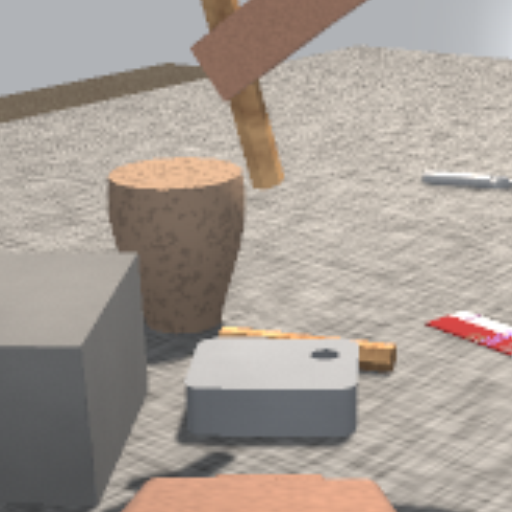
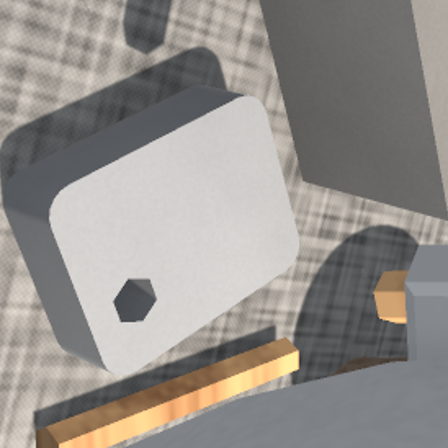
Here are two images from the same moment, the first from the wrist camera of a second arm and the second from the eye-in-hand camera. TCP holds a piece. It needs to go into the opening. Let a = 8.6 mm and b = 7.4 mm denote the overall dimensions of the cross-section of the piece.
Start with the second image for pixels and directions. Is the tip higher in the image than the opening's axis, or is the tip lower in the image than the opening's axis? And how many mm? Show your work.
Tip at (389, 296), opening at (135, 300)
Gap along the axis ≈ 48.9 mm
Pushed straight in, it lands at (190, 230)
Its miss has a component of 84.1 px up in the image
Scale that way ≈ 5.71 px/mm
Offset = 84.1 / 5.71 = 14.7 mm
Answer: Higher, 14.7 mm
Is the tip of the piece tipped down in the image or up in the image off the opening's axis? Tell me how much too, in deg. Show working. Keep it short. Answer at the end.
Tip at (389, 296)
10 mm back along its center line: (443, 296)
If it were straight, that would be at (437, 312)
The difference has a component of 17.6 px up in the image
At about 6.57 px/mm, that's 17.6 / 6.57 = 2.7 mm
Its back end leans asin(2.7 / 10) = 16° that way, so its tip points down in the image
Answer: Down, 16 degrees
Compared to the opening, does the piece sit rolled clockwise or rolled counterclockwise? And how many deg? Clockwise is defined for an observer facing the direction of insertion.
Clockwise, 12 degrees
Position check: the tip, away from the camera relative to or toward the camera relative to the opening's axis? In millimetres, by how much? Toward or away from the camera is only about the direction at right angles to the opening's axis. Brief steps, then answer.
The second image: tip at (389, 296), opening at (135, 300)
The first image: tip at (268, 182), opening at (325, 354)
Let g be the gap along the axis, d the offset away from the second image's camera, and s the offset downward in the second image
s ≈ -14.7 mm
In the second image it looks 34.3 mm out along the axis: 0.63 g + 0.77 d + 0.04 s = 34.3
In the first image it looks 43.5 mm out along the axis: 0.93 g + 0.27 d + 0.24 s = 43.5
Solving: g = 49.1 mm, d = 5.2 mm
Answer: Away, 5.2 mm
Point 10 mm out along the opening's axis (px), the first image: (325, 320)
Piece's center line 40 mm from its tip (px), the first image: (225, 23)
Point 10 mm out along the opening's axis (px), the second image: (171, 314)
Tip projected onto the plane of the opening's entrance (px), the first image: (272, 362)
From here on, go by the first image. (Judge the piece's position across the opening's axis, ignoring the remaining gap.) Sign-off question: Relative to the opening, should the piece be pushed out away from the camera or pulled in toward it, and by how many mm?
Out away from the camera, 5.5 mm
